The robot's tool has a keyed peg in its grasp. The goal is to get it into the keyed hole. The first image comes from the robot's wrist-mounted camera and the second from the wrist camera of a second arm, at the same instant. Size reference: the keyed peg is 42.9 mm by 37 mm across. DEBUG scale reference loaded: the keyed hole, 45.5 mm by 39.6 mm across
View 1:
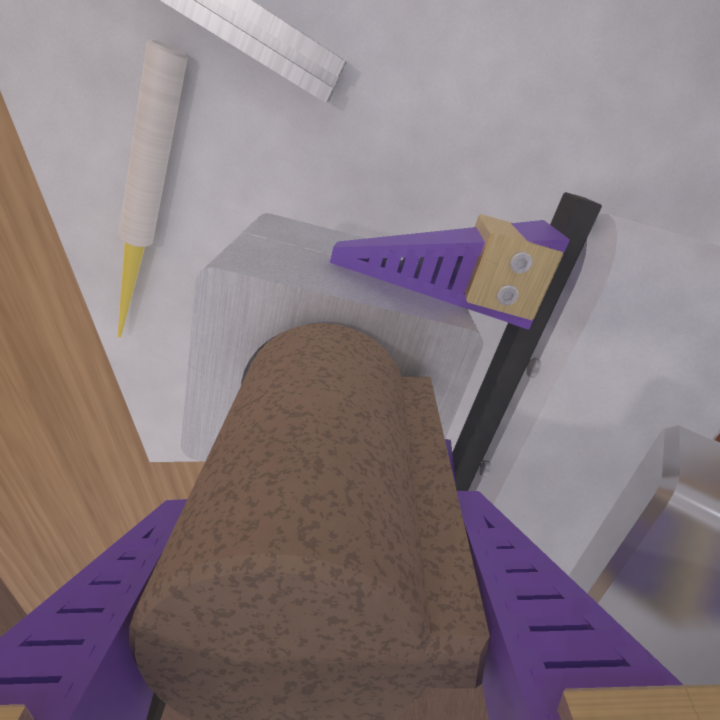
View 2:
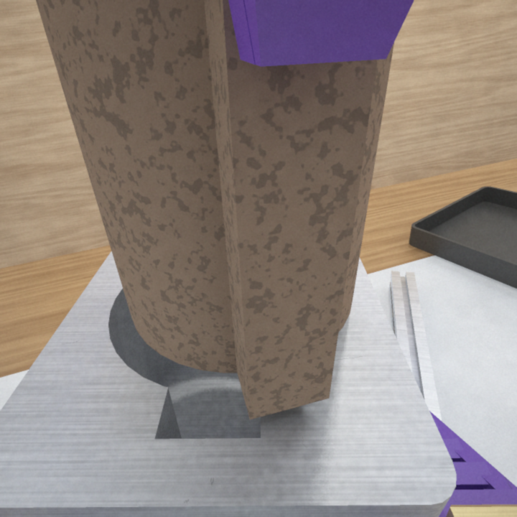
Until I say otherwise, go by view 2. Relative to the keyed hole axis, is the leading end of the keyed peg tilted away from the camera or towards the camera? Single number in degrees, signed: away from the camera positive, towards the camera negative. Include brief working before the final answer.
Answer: If it were straight, the keyed peg would be seen about 52° from end-on
It's seen about 52° from end-on
Its tail end leans 52 - 52 = 0°
=> 0

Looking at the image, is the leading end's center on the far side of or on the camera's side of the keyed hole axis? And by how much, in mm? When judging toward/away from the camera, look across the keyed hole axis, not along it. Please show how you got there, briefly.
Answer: View 2: leading end at [242, 290], keyed hole at [226, 296]
View 1: leading end at [325, 393], keyed hole at [322, 400]
Let g be the gap along the axis, d the offset away from view 2's camera, and s the offset to the right in view 2
s ≈ 3.0 mm
In view 2 it looks 0.7 mm out along the axis: 0.78 g + 0.63 d - 0.02 s = 0.7
In view 1 it looks 0.5 mm across the axis (right is positive): -1.0 d - 0.04 s = 0.5
Solving: g = 1.5 mm, d = -0.6 mm
=> Camera's side, 0.6 mm

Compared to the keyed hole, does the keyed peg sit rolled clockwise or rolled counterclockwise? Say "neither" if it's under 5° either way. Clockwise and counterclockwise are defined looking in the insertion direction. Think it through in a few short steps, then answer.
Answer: Across its leading end, its midline runs from [141, 309] to [332, 273]
Matched to the keyed hole, that would run from [145, 292] to [341, 288]
So it's rolled about 16° counterclockwise
=> Counterclockwise
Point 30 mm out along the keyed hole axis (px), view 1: [307, 486]
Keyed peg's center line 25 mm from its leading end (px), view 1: [314, 462]
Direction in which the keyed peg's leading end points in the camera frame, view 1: [0.02, -0.46, 0.89]
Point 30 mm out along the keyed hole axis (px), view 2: [208, 116]
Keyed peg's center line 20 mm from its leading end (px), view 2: [235, 180]
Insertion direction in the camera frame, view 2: [0.02, 0.84, 0.54]
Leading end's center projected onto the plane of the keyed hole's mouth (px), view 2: [243, 297]
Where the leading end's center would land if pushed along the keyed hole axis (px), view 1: [326, 390]

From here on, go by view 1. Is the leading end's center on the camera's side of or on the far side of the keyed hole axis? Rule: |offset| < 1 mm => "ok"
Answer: Camera's side
